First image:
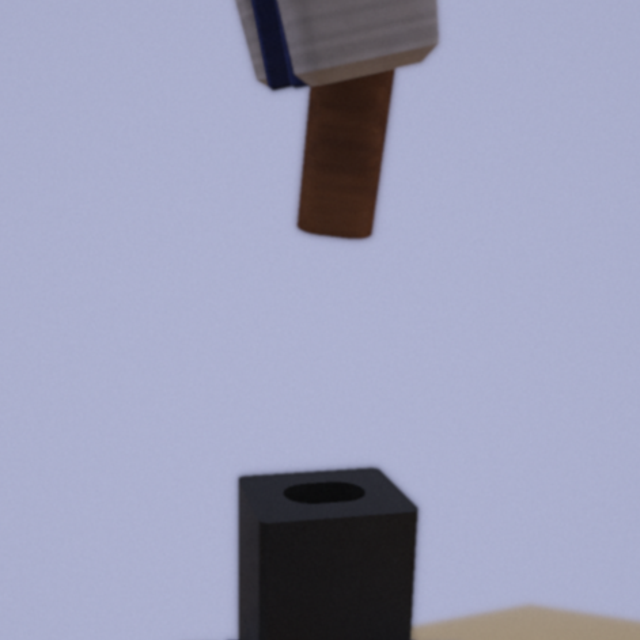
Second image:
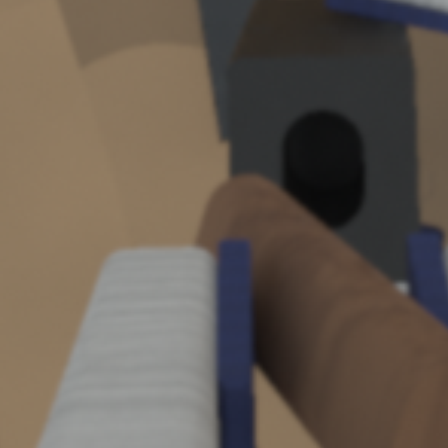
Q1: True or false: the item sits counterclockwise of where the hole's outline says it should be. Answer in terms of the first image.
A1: False.

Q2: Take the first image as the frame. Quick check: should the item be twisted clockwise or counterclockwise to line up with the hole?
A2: counterclockwise

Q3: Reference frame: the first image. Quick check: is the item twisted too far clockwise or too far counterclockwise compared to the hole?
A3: clockwise

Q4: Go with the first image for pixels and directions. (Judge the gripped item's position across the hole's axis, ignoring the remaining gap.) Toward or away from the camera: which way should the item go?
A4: Toward the camera

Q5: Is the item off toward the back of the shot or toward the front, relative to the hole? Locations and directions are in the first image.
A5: Toward the back

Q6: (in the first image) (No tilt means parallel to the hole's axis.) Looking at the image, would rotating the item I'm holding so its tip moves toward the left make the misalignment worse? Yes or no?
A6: Yes

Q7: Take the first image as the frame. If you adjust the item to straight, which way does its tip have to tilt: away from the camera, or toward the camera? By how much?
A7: Toward the camera, 15 degrees

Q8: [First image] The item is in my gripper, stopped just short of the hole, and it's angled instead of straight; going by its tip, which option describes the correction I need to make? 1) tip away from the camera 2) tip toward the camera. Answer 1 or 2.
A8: 2

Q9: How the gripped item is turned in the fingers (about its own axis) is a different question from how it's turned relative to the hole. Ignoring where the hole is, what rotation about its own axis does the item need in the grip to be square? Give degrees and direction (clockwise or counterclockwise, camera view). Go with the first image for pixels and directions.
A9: 19° counterclockwise

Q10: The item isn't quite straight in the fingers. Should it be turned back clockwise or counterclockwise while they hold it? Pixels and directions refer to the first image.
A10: It should be turned back counterclockwise, 19 degrees.

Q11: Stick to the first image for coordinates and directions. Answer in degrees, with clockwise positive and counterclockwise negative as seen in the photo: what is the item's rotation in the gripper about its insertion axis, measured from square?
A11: +19°
